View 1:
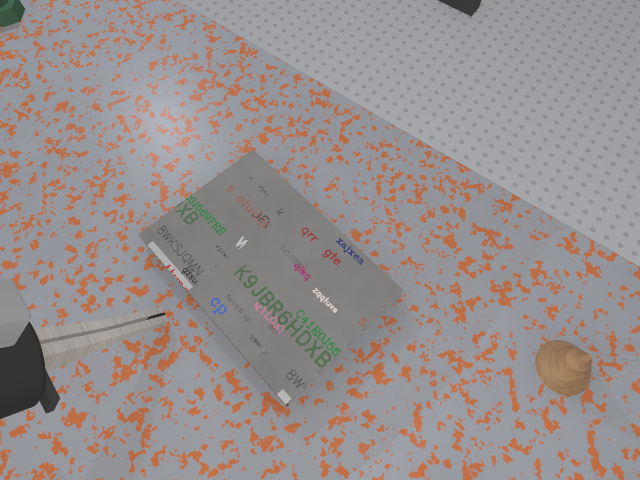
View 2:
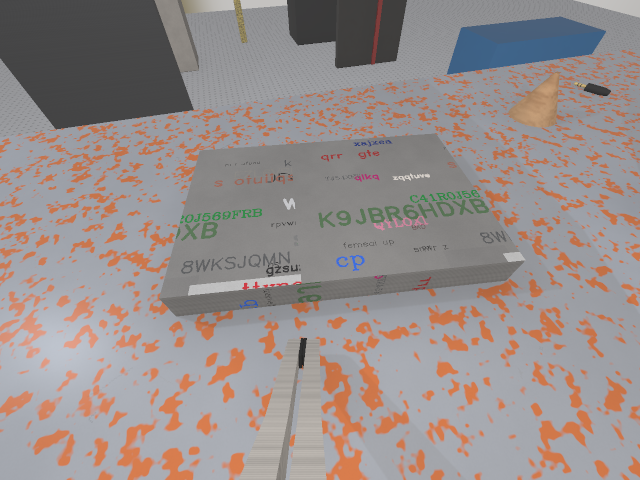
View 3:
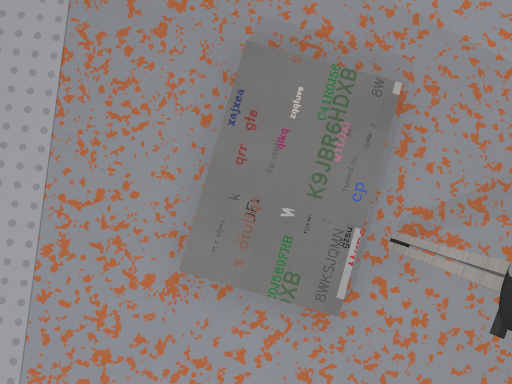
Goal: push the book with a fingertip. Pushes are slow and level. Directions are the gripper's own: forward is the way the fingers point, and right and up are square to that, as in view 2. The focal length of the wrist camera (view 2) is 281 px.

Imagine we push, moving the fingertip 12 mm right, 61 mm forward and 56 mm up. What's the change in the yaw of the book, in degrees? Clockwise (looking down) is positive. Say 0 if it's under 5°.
0

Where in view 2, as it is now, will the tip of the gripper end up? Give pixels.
(325, 228)

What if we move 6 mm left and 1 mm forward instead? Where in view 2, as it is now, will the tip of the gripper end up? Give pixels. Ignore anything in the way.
(293, 343)
